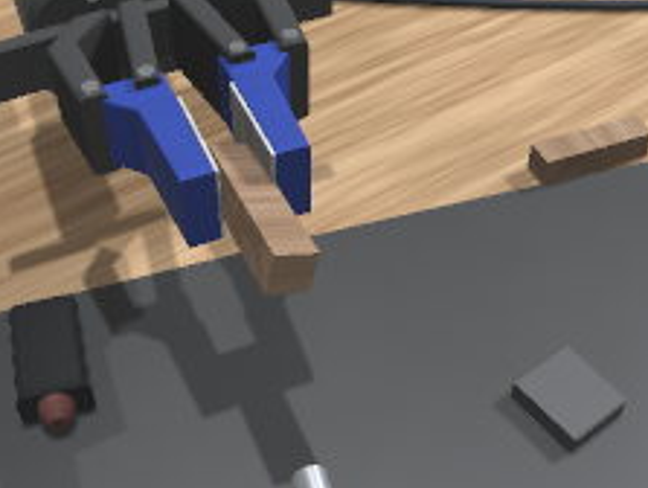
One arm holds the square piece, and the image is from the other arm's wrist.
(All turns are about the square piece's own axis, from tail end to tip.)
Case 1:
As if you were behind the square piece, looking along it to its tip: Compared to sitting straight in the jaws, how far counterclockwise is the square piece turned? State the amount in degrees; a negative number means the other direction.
17
